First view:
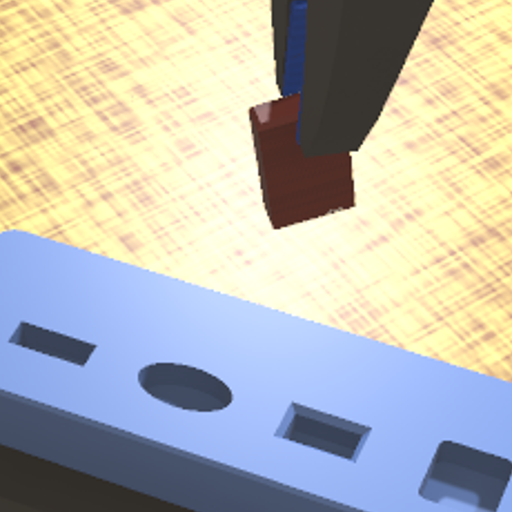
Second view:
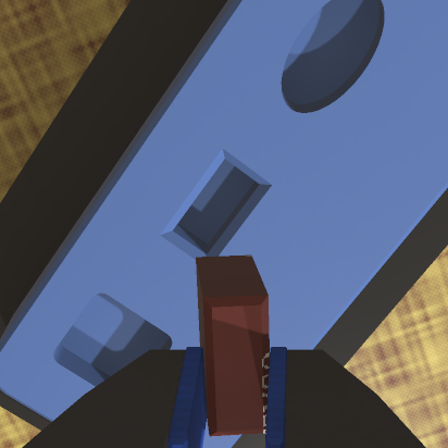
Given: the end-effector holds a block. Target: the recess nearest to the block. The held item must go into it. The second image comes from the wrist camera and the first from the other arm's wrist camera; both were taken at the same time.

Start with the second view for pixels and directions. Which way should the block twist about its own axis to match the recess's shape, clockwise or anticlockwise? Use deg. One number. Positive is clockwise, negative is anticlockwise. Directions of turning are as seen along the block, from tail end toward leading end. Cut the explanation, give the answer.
38
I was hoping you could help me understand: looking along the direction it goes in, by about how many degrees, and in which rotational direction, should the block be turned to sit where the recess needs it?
38° clockwise
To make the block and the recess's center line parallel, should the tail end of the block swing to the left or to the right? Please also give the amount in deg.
left, 4°
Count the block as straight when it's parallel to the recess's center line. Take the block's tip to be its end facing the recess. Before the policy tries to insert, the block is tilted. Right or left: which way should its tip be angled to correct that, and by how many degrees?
Right, 4 degrees
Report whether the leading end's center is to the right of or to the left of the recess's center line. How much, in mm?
right, 2.7 mm
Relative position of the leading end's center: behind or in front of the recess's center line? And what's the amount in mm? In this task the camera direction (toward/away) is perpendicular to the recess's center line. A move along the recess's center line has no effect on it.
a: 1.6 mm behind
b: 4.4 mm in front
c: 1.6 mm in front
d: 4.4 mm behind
b
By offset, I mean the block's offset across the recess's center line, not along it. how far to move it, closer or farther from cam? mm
farther, 4.4 mm
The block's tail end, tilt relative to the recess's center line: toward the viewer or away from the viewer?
toward
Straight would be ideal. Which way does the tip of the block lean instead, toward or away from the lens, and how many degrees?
Away from the lens, 8°
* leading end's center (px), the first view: [310, 210]
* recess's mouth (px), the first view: [322, 432]
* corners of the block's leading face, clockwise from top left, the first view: [270, 212], [342, 191], [350, 208], [277, 229]
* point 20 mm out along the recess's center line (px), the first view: [327, 367]
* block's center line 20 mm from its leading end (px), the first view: [296, 108]
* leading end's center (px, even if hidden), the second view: [225, 315]
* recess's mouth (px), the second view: [215, 210]
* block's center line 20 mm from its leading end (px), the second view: [238, 366]
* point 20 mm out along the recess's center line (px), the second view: [211, 247]
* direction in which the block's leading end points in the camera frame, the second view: [-0.13, -0.36, 0.92]
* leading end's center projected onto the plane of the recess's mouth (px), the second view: [233, 187]
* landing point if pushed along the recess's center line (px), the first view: [300, 424]
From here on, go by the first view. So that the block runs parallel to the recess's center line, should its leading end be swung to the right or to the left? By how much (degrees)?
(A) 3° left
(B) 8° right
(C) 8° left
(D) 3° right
C
